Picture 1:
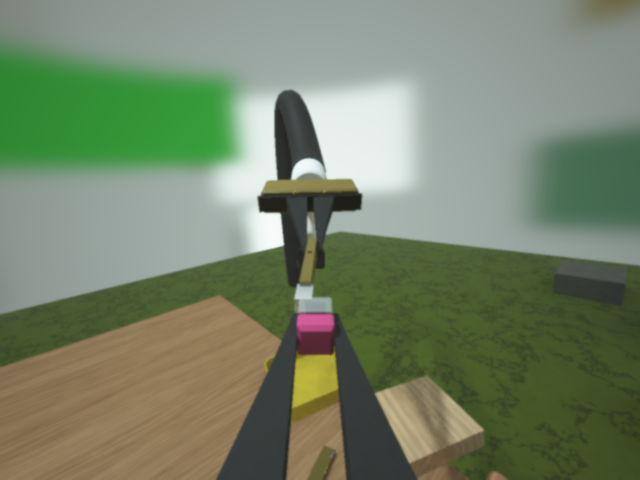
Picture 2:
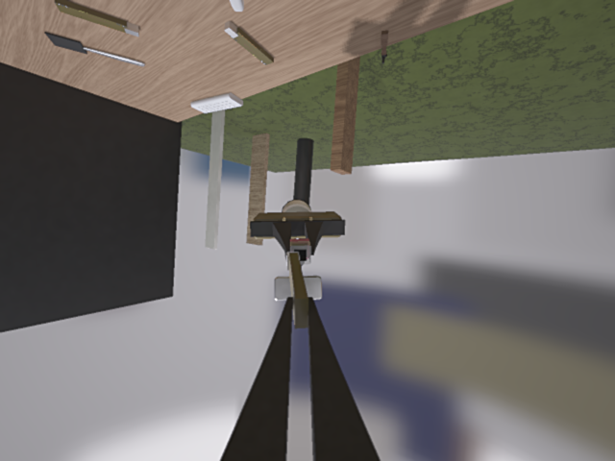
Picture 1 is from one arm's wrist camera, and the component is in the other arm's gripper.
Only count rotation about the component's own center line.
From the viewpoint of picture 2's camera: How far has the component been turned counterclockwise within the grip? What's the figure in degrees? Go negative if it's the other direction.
0
